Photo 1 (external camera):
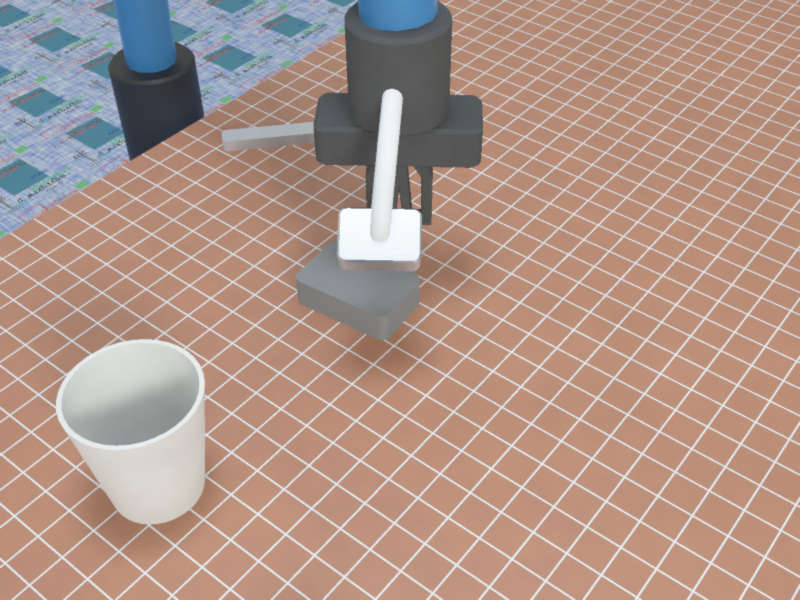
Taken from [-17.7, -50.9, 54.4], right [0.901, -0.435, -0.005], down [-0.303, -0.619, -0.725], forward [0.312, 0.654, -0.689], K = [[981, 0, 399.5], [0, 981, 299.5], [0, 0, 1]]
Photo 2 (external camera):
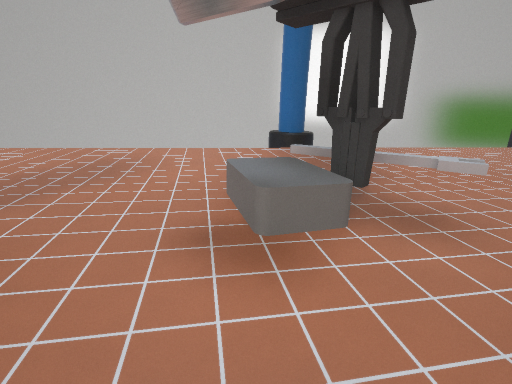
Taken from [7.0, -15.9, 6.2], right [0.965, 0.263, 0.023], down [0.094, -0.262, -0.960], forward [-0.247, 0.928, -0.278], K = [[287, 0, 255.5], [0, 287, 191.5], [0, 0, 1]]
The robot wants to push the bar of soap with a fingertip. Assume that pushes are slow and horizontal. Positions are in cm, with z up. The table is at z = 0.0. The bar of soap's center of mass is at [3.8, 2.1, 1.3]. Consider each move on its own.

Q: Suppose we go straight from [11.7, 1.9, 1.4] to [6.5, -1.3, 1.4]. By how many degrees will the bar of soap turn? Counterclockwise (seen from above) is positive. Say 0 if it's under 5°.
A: -28

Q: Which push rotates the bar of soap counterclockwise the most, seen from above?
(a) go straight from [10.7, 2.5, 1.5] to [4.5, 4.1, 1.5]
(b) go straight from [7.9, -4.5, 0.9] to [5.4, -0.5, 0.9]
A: (a)

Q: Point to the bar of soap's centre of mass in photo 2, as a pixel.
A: [279, 187]

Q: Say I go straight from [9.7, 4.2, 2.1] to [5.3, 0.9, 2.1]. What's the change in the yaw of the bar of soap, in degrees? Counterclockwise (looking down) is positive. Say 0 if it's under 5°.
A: -22

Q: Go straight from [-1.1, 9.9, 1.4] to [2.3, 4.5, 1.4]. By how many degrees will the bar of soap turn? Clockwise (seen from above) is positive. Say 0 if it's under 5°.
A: 0

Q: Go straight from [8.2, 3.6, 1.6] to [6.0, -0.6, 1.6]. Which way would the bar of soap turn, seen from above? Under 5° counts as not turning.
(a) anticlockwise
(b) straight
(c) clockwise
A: c

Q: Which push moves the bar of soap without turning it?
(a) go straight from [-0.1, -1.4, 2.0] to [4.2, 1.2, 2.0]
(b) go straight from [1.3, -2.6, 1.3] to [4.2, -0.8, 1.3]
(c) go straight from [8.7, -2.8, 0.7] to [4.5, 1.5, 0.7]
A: (c)

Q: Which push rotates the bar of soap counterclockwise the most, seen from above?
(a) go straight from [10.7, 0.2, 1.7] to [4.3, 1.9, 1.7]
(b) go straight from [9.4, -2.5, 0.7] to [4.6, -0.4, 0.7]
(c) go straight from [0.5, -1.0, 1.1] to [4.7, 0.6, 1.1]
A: (c)
